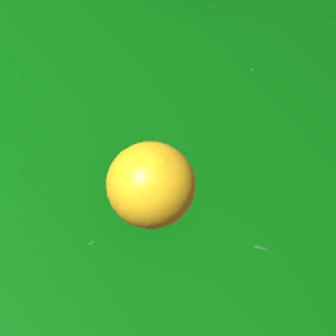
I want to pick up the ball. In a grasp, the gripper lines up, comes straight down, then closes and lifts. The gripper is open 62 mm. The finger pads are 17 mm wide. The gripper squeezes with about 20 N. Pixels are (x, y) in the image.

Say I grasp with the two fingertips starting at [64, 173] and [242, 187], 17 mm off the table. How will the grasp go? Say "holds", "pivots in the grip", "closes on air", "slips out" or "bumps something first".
holds
